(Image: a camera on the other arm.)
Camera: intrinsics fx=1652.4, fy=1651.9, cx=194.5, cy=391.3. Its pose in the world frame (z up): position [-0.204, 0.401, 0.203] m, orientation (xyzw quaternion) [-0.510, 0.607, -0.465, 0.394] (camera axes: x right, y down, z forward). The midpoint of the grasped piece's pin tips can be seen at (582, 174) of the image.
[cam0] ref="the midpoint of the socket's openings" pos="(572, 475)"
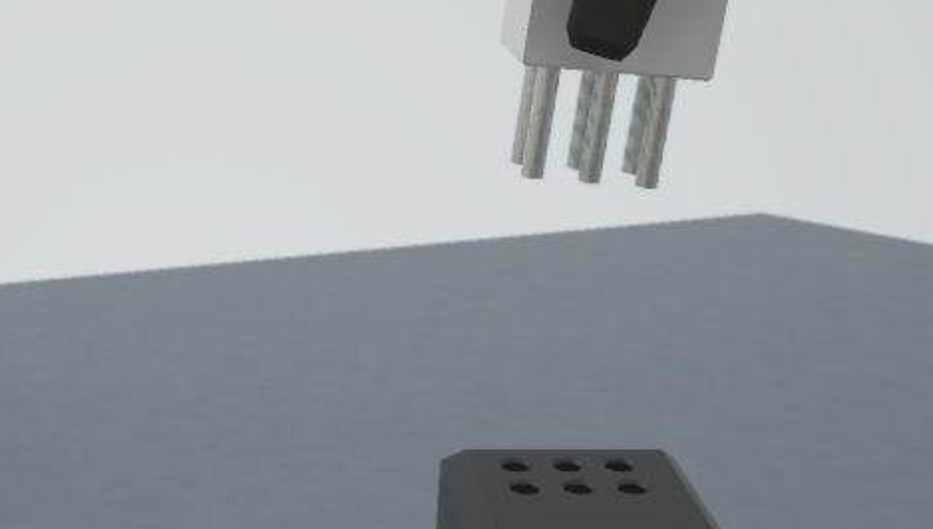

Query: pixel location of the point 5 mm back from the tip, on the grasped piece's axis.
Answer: (592, 119)
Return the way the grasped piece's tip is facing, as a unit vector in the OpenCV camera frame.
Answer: [-0.08, 0.93, 0.37]
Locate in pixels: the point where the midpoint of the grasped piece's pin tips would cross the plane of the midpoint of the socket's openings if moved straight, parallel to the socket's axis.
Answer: (555, 476)
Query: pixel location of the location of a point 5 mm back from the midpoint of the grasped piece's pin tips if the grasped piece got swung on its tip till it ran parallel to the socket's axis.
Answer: (587, 119)
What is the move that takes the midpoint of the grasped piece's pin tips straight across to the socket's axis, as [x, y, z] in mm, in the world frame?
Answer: [-0.2, -1.7, 0.0]
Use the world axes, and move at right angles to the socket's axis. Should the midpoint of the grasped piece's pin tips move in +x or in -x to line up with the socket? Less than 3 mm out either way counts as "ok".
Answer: ok
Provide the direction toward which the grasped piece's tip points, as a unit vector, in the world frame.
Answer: [0.13, 0.07, -0.99]
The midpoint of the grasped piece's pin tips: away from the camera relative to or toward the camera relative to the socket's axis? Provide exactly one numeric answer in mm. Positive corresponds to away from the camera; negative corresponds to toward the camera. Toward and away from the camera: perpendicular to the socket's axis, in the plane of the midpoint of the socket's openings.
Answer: 0
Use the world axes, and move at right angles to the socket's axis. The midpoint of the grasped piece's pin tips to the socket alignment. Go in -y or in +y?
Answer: -y
